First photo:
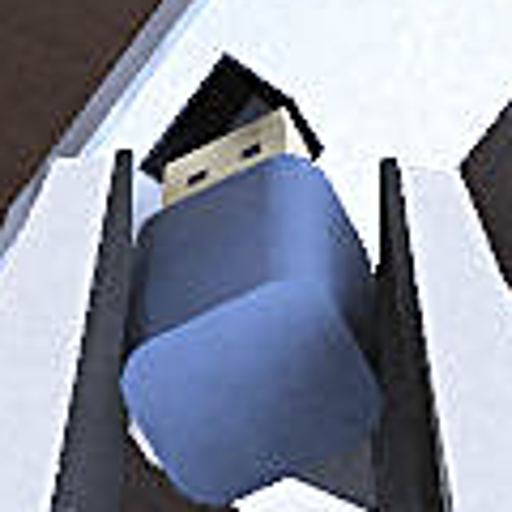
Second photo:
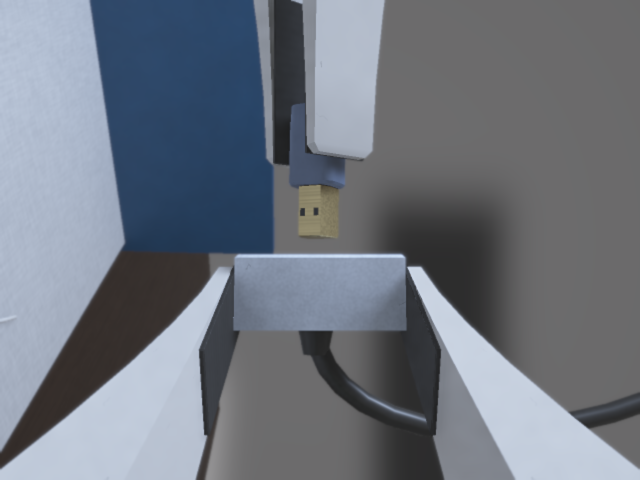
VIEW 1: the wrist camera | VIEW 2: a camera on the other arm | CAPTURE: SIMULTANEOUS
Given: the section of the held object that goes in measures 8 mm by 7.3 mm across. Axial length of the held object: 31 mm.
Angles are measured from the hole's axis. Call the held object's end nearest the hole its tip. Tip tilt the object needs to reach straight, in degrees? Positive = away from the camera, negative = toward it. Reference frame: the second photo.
-2°

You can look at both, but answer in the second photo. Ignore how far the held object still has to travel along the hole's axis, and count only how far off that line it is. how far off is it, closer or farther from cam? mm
closer, 1.3 mm

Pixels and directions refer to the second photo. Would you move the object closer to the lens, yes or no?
No
